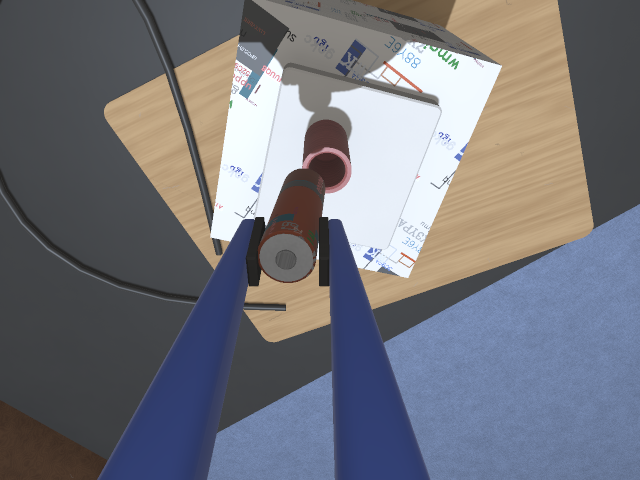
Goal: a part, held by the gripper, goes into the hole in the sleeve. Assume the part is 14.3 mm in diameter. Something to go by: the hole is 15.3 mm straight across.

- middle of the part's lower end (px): (304, 188)
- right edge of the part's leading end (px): (325, 189)
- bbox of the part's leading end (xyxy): [283, 168, 325, 207]
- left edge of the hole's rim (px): (308, 170)
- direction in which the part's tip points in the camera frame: [0.05, -0.44, 0.90]
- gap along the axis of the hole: 33 mm
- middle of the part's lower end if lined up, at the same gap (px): (328, 210)
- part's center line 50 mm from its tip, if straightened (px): (298, 278)
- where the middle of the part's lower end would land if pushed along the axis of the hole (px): (306, 151)

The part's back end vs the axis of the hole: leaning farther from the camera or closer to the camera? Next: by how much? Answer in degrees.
closer, 7°

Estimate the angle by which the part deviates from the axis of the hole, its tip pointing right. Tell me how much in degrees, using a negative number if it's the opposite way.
3

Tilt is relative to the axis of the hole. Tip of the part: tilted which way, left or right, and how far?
3° to the right

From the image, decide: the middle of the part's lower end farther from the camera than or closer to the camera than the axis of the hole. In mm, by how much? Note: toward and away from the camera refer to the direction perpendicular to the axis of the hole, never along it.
closer, 8 mm

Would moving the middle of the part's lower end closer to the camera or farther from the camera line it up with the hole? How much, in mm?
farther, 8 mm

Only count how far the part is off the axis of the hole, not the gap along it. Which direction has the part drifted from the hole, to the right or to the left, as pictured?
It has drifted to the left.
